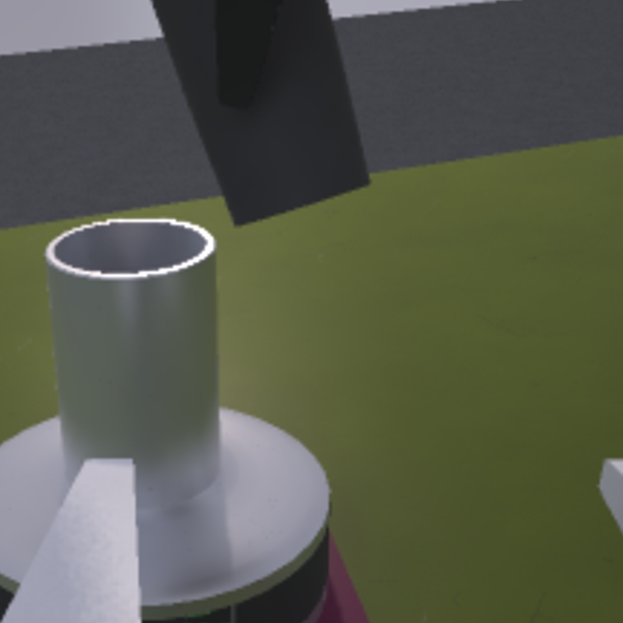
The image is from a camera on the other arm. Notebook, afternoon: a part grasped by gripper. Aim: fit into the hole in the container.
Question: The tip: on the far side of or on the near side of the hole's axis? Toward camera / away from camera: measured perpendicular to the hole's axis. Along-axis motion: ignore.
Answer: near side
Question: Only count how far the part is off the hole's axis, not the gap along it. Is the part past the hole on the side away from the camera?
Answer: No
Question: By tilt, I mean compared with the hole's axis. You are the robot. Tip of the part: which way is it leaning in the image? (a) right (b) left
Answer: a
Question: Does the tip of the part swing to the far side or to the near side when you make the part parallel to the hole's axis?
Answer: far side
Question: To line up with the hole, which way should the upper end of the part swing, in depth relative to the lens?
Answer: Toward the lens
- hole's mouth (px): [130, 245]
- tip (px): [302, 206]
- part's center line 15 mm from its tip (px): [275, 119]
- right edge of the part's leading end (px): [370, 184]
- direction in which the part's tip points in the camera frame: [0.30, 0.95, 0.07]
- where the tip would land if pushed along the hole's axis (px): [301, 247]
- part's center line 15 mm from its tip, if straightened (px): [303, 117]
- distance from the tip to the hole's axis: 29.7 mm
